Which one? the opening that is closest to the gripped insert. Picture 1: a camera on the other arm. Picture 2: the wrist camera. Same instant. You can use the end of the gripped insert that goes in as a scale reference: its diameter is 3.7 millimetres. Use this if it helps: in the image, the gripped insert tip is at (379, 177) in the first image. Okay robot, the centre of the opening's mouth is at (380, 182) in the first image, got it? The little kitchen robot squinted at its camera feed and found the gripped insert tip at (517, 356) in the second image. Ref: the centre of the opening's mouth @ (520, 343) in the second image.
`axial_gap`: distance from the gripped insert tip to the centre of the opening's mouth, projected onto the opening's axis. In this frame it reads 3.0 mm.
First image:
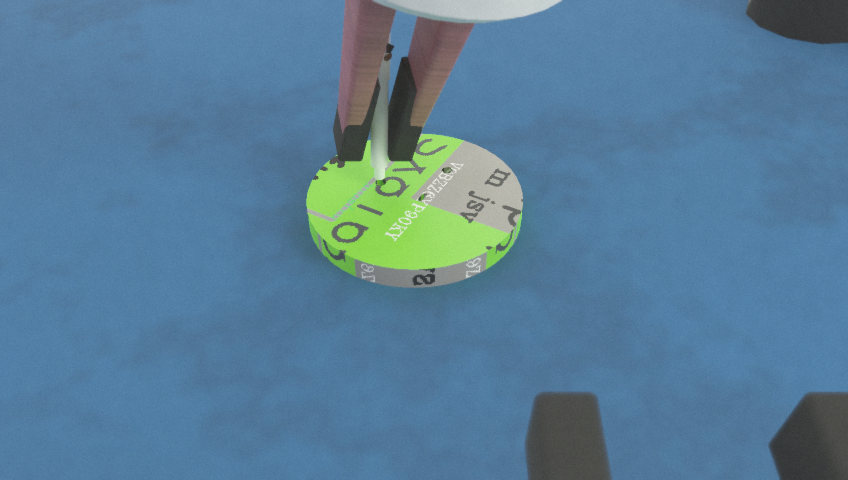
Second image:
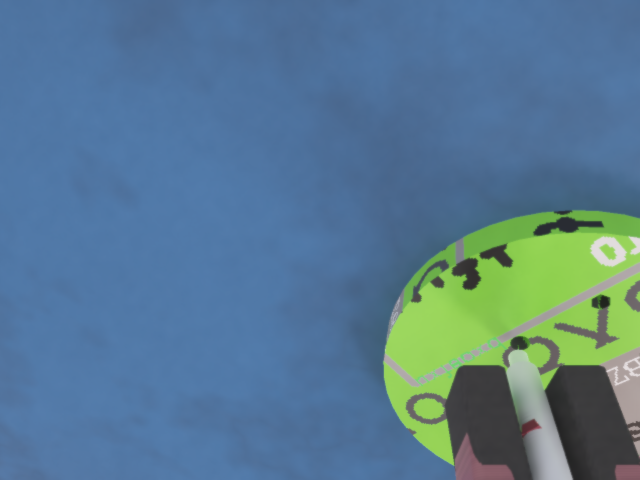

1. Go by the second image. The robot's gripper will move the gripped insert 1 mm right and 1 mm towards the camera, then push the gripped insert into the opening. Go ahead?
No. Tilt the gripped insert's back end 5° left and 4° away from the camera, pivoting on its leading end. Then make that move, and slide it straight in.
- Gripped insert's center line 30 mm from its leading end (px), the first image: (379, 97)
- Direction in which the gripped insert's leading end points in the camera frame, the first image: [-0.03, 0.80, 0.59]
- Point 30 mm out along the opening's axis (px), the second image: (539, 471)
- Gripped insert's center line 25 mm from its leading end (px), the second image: (545, 456)
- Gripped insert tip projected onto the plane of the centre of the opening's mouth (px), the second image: (516, 346)
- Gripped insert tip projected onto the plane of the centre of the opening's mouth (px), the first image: (379, 184)
